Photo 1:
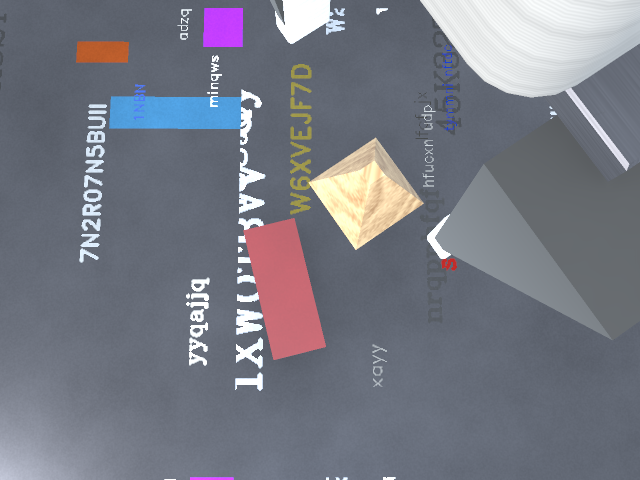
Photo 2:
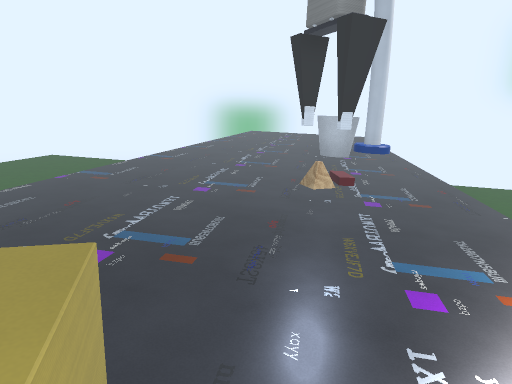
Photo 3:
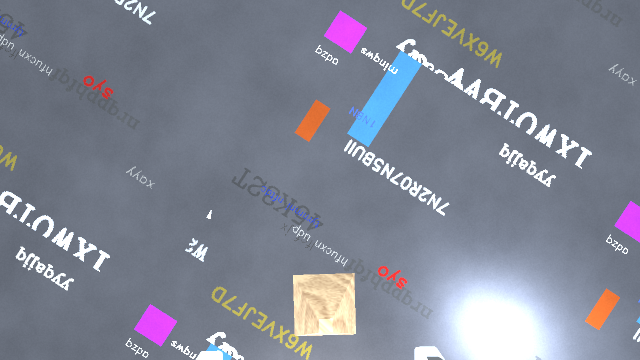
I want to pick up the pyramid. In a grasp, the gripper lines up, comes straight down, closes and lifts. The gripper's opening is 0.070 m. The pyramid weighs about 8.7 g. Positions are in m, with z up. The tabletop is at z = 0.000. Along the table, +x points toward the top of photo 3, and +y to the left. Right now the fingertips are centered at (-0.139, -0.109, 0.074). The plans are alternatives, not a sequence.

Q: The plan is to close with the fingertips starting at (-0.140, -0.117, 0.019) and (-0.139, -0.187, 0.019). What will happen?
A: A finger hits the pyramid on the way in.

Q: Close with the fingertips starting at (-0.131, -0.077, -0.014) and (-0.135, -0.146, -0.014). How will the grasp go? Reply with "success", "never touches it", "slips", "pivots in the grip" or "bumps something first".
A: bumps something first

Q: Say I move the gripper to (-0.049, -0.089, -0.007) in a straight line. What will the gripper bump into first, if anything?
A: The table

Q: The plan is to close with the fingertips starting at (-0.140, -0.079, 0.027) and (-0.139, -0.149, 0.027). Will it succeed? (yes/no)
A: yes

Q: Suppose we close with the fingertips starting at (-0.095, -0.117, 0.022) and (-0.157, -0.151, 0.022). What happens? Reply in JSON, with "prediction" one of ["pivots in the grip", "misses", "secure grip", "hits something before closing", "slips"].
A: {"prediction": "misses"}

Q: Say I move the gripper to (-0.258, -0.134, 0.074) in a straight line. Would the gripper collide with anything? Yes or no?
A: No

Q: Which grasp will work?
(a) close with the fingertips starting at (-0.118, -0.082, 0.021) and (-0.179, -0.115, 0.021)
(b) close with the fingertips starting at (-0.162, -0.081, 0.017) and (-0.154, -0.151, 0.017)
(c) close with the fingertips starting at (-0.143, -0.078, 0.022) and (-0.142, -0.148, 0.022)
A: (c)

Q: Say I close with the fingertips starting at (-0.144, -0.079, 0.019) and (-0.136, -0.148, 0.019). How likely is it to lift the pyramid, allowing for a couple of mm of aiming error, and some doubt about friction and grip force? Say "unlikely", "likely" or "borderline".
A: likely
